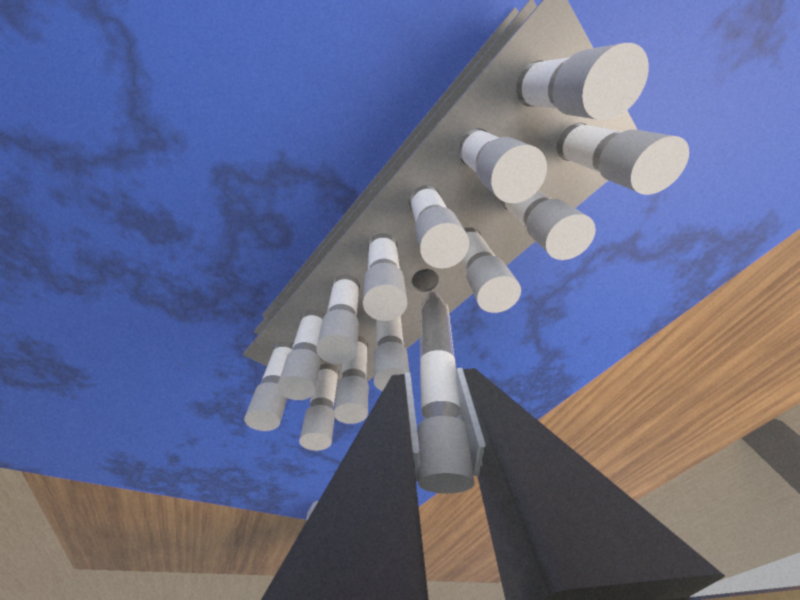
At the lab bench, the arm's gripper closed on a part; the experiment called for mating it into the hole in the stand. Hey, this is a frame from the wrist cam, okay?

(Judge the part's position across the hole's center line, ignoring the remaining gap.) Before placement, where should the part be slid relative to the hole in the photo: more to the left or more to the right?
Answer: It should be slid more to the left.
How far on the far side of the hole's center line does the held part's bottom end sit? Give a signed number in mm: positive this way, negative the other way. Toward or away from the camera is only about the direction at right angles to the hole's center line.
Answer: -0.1
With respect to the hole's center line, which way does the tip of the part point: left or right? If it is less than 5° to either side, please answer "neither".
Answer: Right
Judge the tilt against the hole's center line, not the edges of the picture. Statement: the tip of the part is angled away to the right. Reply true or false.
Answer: true
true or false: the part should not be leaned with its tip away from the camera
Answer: false
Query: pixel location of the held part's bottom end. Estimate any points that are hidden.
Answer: (432, 292)
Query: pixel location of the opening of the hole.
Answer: (425, 280)
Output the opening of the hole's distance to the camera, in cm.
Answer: 13.0 cm
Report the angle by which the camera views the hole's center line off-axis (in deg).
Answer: 32°
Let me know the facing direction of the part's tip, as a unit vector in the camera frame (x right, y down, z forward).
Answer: [0.04, -0.66, 0.75]
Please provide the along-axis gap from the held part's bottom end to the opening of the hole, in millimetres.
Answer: 10.3 mm
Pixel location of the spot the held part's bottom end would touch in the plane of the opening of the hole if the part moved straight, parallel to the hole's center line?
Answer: (428, 279)
